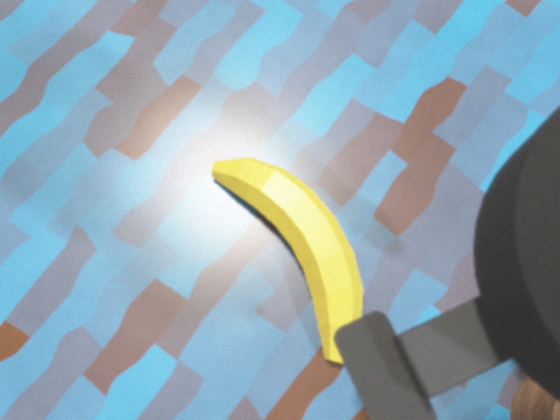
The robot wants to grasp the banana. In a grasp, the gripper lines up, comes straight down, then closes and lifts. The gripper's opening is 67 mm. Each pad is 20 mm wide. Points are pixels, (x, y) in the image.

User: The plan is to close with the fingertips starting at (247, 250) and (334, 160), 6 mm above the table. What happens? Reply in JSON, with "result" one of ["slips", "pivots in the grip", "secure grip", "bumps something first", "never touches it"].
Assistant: {"result": "secure grip"}
